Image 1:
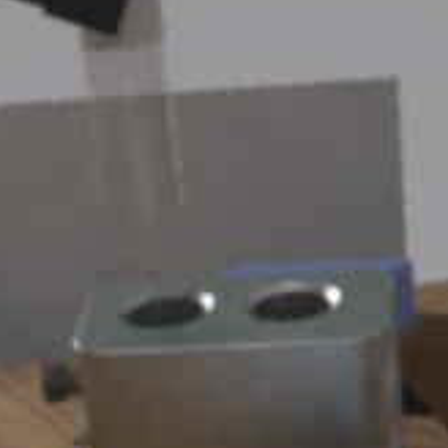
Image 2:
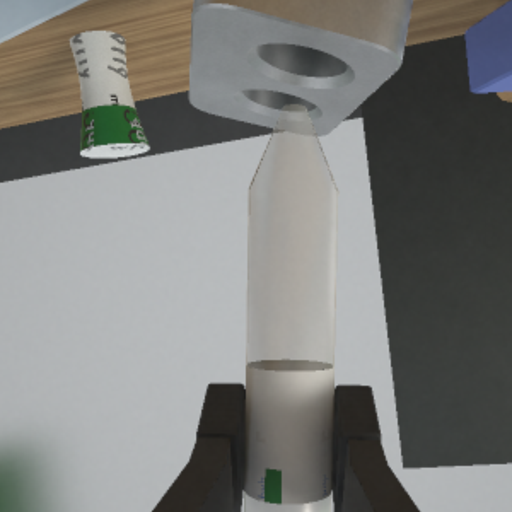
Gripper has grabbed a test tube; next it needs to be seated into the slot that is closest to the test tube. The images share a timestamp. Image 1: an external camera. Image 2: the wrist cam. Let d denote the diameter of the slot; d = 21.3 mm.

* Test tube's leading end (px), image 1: (152, 273)
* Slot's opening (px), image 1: (165, 307)
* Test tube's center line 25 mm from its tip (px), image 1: (140, 177)
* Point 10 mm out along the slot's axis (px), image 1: (160, 271)
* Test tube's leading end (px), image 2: (294, 107)
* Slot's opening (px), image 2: (300, 67)
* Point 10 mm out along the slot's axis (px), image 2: (292, 111)
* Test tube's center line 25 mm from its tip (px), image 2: (292, 218)
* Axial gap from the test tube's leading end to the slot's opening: 9.6 mm
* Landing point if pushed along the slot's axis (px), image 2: (302, 65)
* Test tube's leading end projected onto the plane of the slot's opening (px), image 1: (157, 307)
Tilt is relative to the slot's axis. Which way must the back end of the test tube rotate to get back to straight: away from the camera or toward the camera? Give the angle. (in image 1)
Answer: Toward the camera, 9.1°
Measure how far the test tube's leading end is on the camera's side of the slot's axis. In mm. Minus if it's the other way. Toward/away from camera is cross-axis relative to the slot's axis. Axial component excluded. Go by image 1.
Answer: -0.4
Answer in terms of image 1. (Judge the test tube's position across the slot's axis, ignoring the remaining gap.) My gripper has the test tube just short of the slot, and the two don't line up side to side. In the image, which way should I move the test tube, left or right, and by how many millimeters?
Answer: Right, 2.0 mm
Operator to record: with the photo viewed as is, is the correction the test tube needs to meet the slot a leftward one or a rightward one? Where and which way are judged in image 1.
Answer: Rightward
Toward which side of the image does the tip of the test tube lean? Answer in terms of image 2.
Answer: Left
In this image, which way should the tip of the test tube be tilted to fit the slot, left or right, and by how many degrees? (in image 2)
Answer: Right, 9.1 degrees
